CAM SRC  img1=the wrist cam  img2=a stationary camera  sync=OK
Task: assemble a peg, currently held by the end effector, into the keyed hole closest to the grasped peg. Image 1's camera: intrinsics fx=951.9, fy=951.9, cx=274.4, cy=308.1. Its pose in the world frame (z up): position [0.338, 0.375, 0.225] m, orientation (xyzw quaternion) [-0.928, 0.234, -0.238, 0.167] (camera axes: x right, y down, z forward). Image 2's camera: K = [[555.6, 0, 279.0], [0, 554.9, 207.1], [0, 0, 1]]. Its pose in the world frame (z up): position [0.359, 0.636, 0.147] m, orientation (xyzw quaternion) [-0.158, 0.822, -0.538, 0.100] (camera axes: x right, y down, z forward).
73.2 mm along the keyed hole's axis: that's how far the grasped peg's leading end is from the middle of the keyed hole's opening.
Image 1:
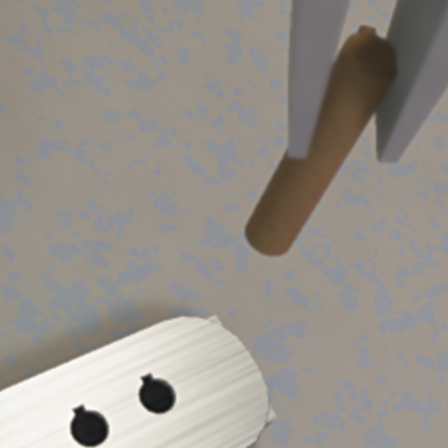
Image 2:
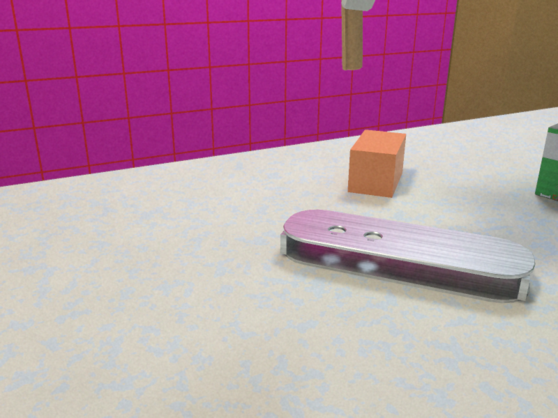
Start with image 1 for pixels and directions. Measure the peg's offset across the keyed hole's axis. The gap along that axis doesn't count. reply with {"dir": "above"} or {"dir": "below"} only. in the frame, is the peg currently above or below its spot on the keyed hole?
{"dir": "below"}

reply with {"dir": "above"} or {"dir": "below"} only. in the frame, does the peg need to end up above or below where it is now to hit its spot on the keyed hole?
{"dir": "above"}

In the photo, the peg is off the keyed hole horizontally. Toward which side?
The left side

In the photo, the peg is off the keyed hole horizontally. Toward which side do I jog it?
The right side

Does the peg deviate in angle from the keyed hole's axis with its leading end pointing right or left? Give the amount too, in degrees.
1 degree right

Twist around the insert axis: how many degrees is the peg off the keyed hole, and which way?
32°, clockwise

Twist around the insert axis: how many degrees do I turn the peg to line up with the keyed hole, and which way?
32°, counterclockwise

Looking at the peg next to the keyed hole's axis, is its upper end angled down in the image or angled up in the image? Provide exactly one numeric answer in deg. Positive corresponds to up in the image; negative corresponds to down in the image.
6
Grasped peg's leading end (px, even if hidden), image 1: (267, 237)
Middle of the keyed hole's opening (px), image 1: (157, 395)
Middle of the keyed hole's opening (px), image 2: (337, 229)
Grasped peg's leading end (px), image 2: (353, 67)
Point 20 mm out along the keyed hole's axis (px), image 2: (339, 189)
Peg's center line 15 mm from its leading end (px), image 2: (352, 29)
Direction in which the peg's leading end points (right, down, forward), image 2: [0.07, 0.88, 0.47]
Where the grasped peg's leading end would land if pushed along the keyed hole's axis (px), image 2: (343, 230)
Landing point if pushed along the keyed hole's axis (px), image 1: (145, 402)

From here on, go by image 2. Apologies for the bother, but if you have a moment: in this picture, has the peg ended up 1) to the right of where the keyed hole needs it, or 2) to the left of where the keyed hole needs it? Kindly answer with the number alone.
1
